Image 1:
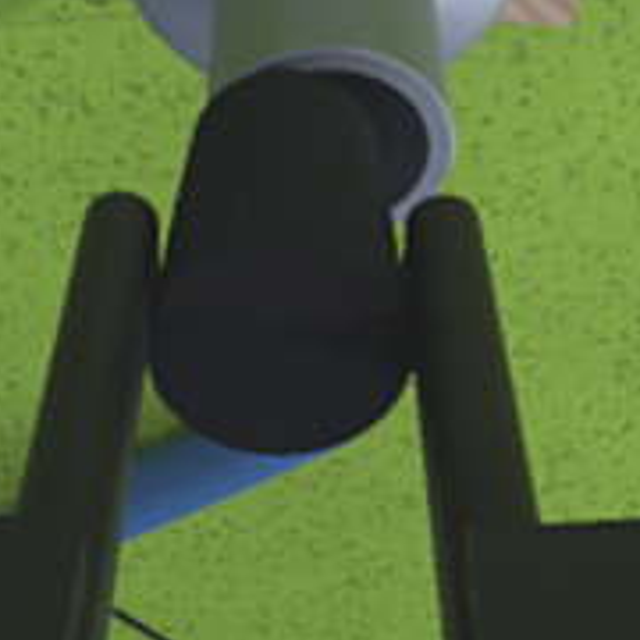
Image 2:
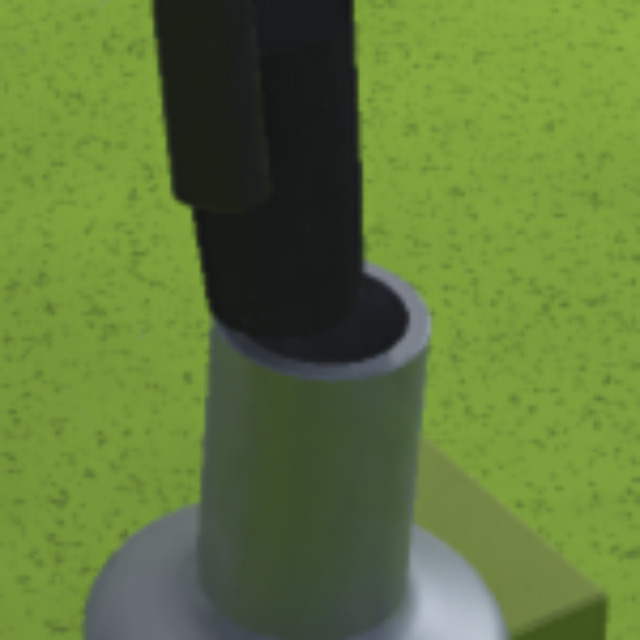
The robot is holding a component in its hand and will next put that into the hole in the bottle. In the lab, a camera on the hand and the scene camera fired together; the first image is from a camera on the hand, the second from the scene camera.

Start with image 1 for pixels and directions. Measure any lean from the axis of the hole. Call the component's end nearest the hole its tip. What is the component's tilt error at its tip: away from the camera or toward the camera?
The tip is off by 9° away from the camera.
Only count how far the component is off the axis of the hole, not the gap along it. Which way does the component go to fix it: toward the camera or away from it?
Away from the camera, 3.6 mm.
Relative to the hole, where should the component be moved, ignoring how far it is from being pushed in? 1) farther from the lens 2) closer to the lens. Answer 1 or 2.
1
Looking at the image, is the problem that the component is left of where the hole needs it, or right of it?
It's left of it.
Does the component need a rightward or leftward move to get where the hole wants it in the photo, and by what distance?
Rightward, 5.0 mm
